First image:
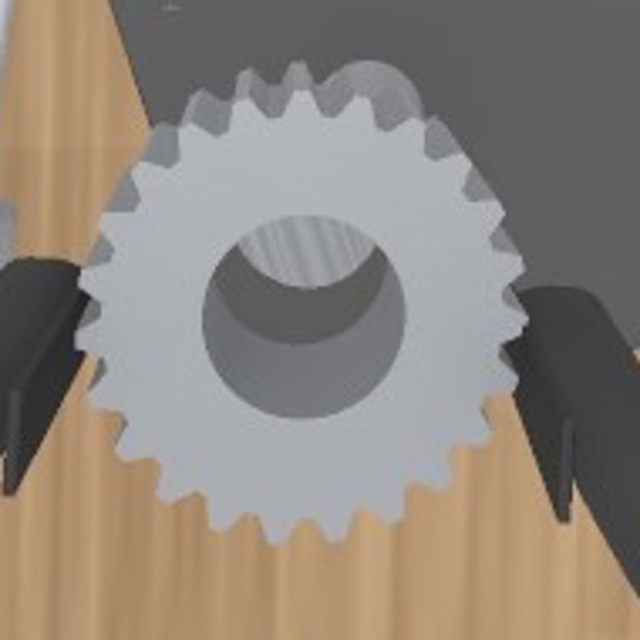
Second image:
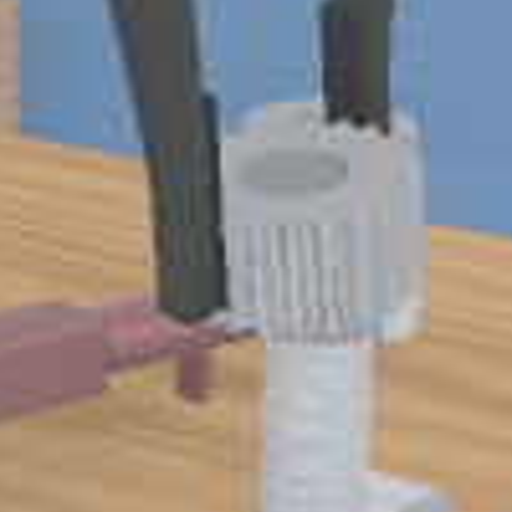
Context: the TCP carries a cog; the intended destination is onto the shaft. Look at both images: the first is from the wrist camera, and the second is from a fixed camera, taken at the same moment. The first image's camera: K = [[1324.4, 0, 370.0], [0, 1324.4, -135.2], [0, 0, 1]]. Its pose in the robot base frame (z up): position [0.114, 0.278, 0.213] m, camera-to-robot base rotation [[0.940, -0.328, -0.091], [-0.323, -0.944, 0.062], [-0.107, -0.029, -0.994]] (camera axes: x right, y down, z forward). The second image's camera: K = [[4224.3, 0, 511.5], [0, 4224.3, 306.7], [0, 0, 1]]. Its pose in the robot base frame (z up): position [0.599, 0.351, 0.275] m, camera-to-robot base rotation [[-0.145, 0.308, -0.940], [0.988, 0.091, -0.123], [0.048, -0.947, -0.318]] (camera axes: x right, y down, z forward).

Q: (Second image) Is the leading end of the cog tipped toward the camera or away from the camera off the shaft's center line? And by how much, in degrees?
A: Away, 9°
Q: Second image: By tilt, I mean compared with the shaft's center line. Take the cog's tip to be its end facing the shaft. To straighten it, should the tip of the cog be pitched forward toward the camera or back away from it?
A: The tip should be pitched forward toward the camera.
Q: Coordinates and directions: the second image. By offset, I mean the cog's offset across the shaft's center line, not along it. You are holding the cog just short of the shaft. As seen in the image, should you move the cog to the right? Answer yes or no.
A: Yes
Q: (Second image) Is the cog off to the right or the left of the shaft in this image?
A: The left
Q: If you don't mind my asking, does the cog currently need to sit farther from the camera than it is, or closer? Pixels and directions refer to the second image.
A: closer
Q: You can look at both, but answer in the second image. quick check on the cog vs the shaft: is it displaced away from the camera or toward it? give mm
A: away from the camera, 0.7 mm
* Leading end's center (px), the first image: (300, 256)
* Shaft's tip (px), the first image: (305, 208)
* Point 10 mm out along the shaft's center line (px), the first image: (286, 236)
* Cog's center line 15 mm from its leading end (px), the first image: (304, 315)
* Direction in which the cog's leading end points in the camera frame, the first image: [-0.07, 0.01, 1.00]
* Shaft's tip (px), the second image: (320, 328)
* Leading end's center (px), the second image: (302, 279)
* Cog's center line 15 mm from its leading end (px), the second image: (294, 174)
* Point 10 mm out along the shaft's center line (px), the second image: (322, 255)
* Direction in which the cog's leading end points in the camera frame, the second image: [0.05, 0.89, 0.46]
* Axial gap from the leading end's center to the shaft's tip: 6.4 mm
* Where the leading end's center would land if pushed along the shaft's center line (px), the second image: (301, 326)
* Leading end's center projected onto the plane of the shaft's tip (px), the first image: (311, 237)
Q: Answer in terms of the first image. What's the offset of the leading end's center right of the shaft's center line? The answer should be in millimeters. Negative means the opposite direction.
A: 0.6
